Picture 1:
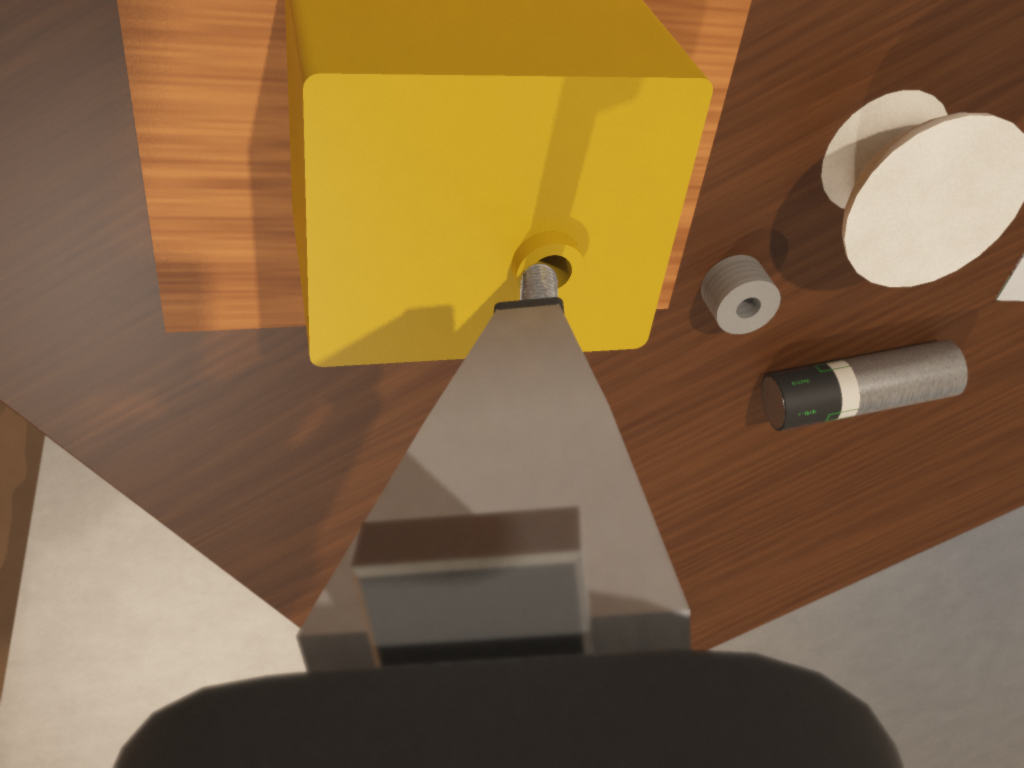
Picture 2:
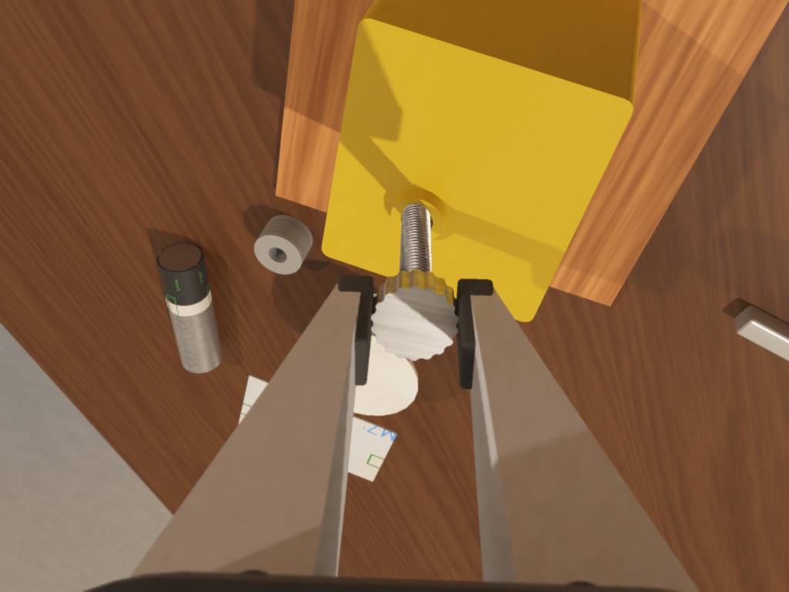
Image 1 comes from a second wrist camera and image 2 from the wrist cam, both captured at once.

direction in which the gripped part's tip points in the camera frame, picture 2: [0.03, -0.51, 0.86]

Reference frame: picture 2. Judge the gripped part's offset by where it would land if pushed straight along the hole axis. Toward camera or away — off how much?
2.8 mm toward the camera.

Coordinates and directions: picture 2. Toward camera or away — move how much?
2.8 mm away from the camera.

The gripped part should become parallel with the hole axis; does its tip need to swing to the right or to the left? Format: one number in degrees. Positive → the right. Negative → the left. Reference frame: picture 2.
8.9

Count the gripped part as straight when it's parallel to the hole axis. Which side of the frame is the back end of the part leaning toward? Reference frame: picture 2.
Right
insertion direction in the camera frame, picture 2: [0.26, -0.67, 0.70]

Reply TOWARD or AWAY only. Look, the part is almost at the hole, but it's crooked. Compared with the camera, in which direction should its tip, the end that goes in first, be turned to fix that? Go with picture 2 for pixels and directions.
TOWARD

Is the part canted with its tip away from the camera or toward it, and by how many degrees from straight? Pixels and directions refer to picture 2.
Tip away from the camera, 16.6°
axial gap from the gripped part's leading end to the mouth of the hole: 1.3 mm
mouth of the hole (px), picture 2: (416, 220)
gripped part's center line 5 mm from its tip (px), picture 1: (539, 289)
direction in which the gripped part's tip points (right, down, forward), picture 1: [0.03, -0.51, 0.86]
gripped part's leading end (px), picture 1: (539, 279)
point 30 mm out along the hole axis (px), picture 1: (589, 361)
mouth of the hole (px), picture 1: (550, 273)
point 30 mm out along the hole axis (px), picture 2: (388, 290)
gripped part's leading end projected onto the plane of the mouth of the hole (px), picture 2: (417, 212)
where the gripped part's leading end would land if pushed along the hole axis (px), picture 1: (537, 275)
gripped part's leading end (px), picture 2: (415, 215)
